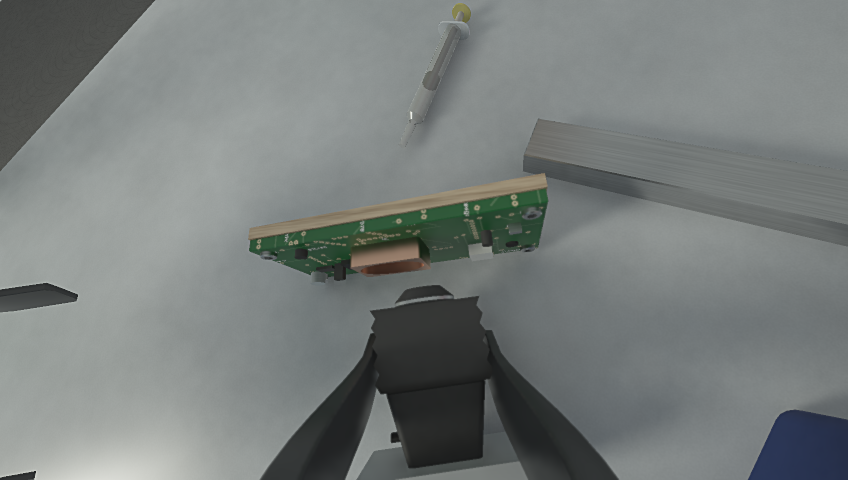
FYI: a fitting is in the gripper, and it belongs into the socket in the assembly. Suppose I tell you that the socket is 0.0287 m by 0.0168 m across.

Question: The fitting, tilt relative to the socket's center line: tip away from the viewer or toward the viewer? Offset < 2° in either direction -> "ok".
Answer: ok
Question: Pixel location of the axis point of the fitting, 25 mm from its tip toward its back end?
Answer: [430, 349]
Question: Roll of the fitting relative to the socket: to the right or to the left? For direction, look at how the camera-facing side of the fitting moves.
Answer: right
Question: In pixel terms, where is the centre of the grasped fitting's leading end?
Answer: [422, 288]
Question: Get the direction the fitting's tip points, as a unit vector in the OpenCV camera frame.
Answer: [-0.13, -0.93, 0.34]
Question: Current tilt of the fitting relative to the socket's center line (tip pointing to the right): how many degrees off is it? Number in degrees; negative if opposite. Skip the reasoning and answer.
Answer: -4
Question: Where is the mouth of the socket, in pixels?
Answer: [391, 268]
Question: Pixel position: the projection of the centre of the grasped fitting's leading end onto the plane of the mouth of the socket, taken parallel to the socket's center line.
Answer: [421, 266]
